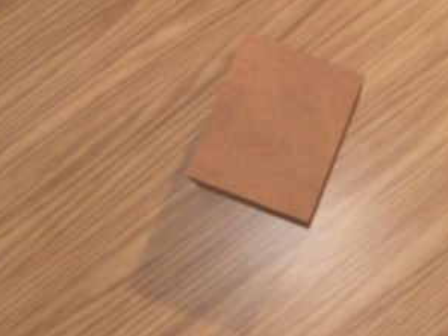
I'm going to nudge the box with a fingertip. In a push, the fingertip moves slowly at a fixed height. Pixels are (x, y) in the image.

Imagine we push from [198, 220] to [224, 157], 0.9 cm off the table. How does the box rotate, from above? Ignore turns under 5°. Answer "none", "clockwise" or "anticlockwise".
clockwise
